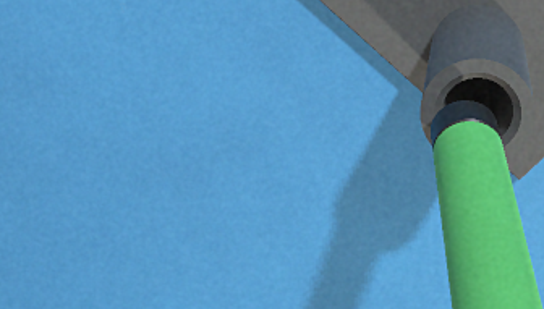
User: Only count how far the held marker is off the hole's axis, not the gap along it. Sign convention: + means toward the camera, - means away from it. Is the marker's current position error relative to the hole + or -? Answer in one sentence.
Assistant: The error is -.

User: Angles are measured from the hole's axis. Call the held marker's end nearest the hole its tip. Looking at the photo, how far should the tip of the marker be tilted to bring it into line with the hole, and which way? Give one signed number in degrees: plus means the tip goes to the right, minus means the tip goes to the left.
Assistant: 6°

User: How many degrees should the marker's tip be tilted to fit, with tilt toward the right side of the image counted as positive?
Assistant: 6°

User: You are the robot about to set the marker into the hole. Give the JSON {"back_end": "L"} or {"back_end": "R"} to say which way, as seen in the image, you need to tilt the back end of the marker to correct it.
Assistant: {"back_end": "L"}

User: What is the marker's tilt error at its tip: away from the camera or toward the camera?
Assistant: The tip is off by 10° toward the camera.

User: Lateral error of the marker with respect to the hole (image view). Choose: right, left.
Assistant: Left
